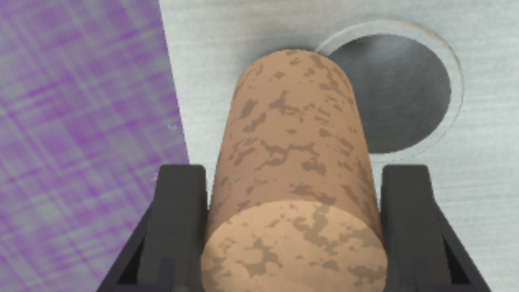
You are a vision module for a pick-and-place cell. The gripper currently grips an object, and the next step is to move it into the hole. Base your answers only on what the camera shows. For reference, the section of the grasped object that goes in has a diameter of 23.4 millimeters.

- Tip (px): (293, 101)
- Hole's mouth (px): (380, 96)
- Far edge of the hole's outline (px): (382, 153)
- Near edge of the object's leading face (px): (288, 49)
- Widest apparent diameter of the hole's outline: 142 px
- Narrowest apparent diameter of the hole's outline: 119 px
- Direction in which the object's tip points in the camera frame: [0.00, -0.58, 0.81]
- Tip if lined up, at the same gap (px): (381, 101)
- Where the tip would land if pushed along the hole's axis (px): (293, 96)
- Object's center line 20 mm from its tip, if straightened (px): (293, 173)
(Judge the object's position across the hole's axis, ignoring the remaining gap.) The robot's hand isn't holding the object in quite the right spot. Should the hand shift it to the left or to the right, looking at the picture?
It should shift it to the right.
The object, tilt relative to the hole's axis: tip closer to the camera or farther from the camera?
Closer
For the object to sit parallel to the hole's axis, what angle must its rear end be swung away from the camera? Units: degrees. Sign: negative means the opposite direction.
-2
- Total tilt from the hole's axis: 2 deg
